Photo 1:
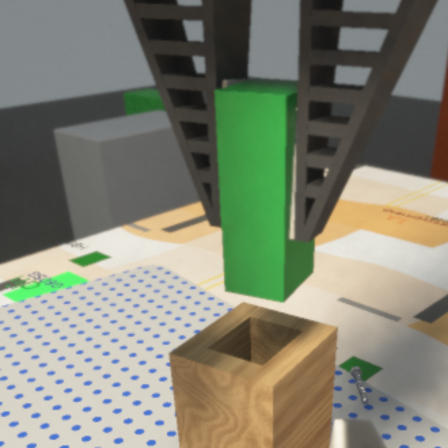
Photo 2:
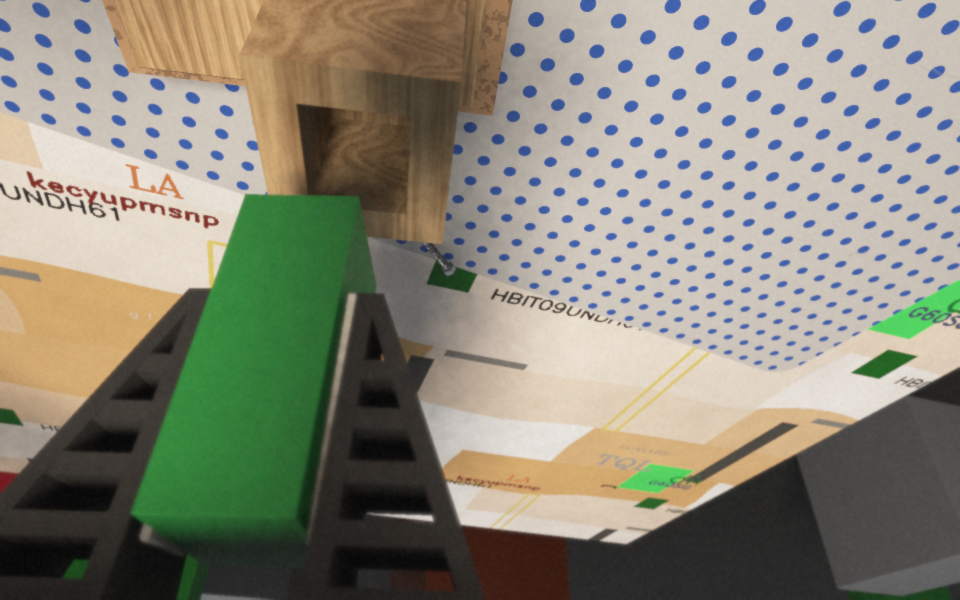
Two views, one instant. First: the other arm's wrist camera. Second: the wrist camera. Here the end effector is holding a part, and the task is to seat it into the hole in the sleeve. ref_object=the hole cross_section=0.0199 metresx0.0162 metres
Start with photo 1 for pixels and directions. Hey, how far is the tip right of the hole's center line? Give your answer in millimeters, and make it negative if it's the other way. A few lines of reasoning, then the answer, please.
Tip at [270, 282], hole at [256, 339]
Gap along the axis ≈ 15.7 mm
Pushed straight in, it lands at [270, 340]
Its miss has a component of 14.5 px right
Scale that way ≈ 3.98 px/mm
Offset = 14.5 / 3.98 = 3.6 mm
Answer: 3.6
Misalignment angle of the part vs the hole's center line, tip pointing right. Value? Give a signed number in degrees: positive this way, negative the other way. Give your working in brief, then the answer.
Tip at [270, 282]
30 mm back along its center line: [270, 146]
If it were straight, that would be at [270, 146]
The difference has a component of 0.1 px right
At about 4.83 px/mm, that's 0.1 / 4.83 = 0.0 mm
Its tail end leans asin(0.0 / 30) = 0° that way
Answer: 0
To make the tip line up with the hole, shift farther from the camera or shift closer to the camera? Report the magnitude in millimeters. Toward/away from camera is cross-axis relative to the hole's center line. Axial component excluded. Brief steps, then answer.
Photo 1: tip at [270, 282], hole at [256, 339]
Photo 2: tip at [316, 242], hole at [356, 164]
Let g be the gap along the axis, d the offset away from photo 1's camera, and s the offset to the right in photo 1
s ≈ 3.6 mm
In photo 1 it looks 13.4 mm out along the axis: 0.88 g + 0.48 d - 0.01 s = 13.4
In photo 2 it looks -3.1 mm across the axis (right is positive): 0.68 d - 0.74 s = -3.1
Solving: g = 15.6 mm, d = -0.6 mm
Answer: Farther, 0.6 mm
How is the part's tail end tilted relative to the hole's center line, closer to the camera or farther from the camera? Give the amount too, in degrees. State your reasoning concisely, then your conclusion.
Tip at [270, 282]
30 mm back along its center line: [270, 146]
If it were straight, that would be at [270, 146]
The difference has a component of 0.0 px closer to the camera
At about 1.14 px/mm, that's 0.0 / 1.14 = 0.0 mm
Its tail end leans asin(0.0 / 30) = 0° that way
Answer: 0°
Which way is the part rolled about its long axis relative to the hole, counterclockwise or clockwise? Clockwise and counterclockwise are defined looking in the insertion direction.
Counterclockwise
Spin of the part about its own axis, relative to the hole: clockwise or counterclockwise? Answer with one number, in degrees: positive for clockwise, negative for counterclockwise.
-7
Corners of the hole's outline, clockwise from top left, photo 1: [206, 348], [250, 316], [303, 331], [262, 365]
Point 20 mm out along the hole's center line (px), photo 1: [254, 263]
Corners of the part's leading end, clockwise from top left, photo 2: [245, 193], [359, 195], [376, 284], [280, 281]
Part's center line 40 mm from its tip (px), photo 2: [246, 533]
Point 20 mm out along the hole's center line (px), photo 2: [335, 262]
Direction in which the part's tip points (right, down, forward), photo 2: [0.02, -0.80, 0.60]
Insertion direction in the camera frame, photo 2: [0.02, -0.80, 0.60]
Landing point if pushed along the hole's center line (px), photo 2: [334, 168]
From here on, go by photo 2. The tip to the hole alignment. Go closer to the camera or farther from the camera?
Closer
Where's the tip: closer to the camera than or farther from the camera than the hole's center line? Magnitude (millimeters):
Farther, 2.0 mm
